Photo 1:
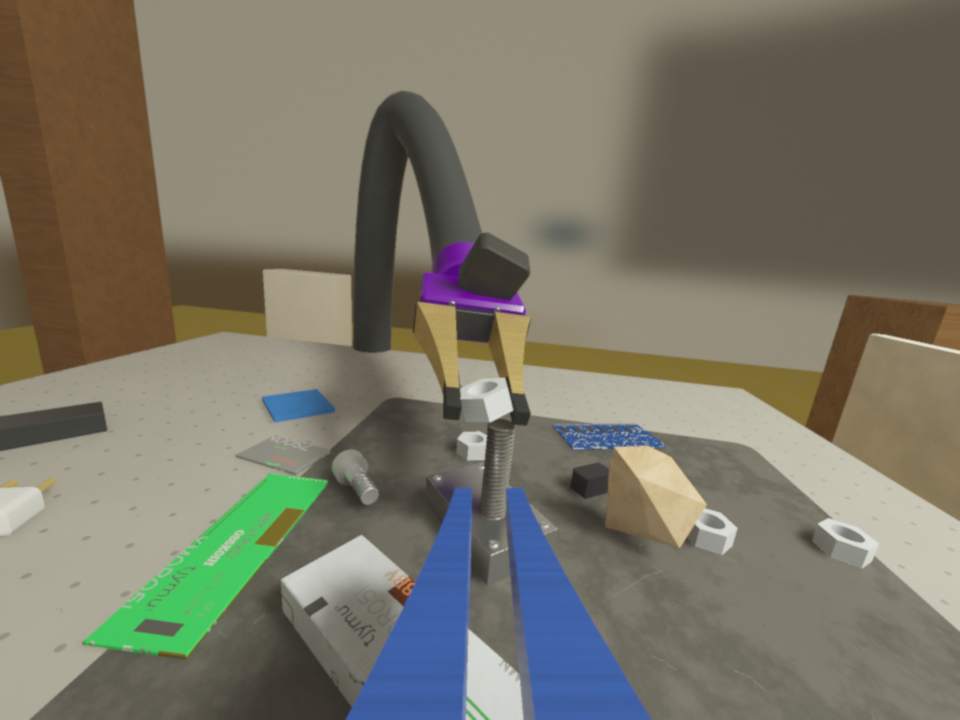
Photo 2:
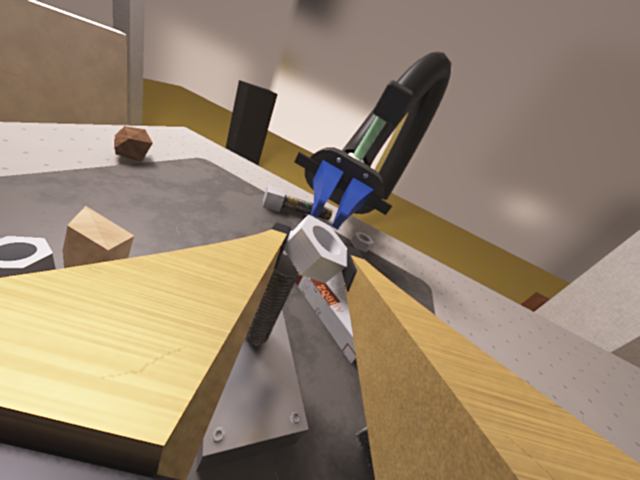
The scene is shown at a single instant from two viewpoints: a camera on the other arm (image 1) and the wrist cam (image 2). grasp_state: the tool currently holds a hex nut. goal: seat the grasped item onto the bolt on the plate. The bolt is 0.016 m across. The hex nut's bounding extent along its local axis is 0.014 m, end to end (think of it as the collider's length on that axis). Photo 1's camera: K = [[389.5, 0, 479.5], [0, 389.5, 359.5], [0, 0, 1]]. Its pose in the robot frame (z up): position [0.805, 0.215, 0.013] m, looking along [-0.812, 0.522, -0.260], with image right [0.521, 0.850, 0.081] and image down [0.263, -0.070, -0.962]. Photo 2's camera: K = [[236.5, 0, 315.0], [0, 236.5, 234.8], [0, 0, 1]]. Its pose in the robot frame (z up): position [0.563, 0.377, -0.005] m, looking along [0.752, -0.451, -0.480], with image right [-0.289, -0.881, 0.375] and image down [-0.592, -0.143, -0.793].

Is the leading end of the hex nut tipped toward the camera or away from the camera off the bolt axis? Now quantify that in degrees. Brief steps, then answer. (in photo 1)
Leading end at (488,410)
10 mm back along its center line: (484,394)
If it were straight, that would be at (490,393)
The difference has a component of 0.4 px toward the camera
At about 0.64 px/mm, that's 0.4 / 0.64 = 0.6 mm
Its tail end leans asin(0.6 / 10) = 3° that way, so its leading end points away from the camera
Answer: away, 3°

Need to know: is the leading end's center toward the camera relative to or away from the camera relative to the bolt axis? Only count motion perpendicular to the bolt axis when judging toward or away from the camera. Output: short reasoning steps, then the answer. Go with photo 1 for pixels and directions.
Photo 1: leading end at (488,410), bolt at (501,424)
Photo 2: leading end at (307,257), bolt at (286,264)
Let g be the gap along the axis, d the offset away from photo 1's camera, and s the offset to the right in photo 1
s ≈ -7.8 mm
In photo 1 it looks 6.4 mm out along the axis: 0.91 g + 0.41 d + 0.01 s = 6.4
In photo 2 it looks 6.7 mm out along the axis: 0.79 g - 0.61 d + 0.1 s = 6.7
Solving: g = 8.0 mm, d = -1.9 mm
Answer: toward

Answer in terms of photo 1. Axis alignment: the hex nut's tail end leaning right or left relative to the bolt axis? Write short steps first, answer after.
Leading end at (488,410)
10 mm back along its center line: (484,394)
If it were straight, that would be at (490,393)
The difference has a component of 5.8 px left
At about 1.86 px/mm, that's 5.8 / 1.86 = 3.1 mm
Its tail end leans asin(3.1 / 10) = 18° that way, so its leading end points right
Answer: left
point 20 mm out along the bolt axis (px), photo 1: (505,390)
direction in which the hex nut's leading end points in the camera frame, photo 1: [0.24, 0.93, 0.29]
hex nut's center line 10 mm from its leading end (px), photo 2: (321,244)
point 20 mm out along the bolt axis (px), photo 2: (300,230)
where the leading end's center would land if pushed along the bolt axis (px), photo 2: (301,269)
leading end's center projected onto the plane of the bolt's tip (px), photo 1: (487,424)

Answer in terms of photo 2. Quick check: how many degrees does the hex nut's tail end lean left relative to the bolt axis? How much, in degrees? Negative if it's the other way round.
-19

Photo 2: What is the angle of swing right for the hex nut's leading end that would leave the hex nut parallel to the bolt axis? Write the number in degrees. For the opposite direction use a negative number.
19
